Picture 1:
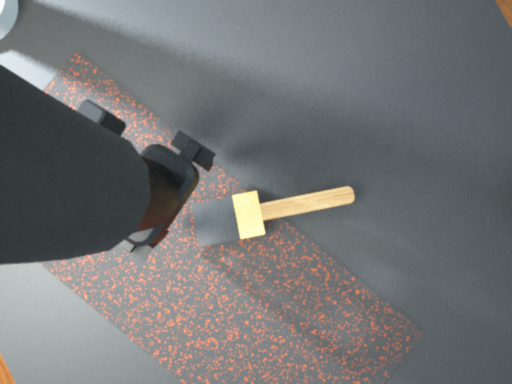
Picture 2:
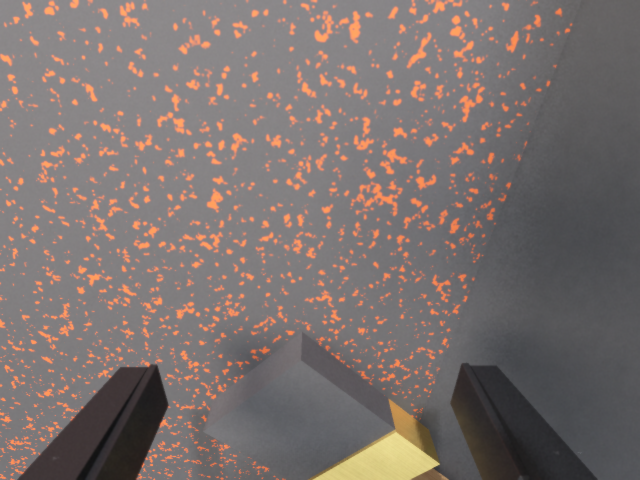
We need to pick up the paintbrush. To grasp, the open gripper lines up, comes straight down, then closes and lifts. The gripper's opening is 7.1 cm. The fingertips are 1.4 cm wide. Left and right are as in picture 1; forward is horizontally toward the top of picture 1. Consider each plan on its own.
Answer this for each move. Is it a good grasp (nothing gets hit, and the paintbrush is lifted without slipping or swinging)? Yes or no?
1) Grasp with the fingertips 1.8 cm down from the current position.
No
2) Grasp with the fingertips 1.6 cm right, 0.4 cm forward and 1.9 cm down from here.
No
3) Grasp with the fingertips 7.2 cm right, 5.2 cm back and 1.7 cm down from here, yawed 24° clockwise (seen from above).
No
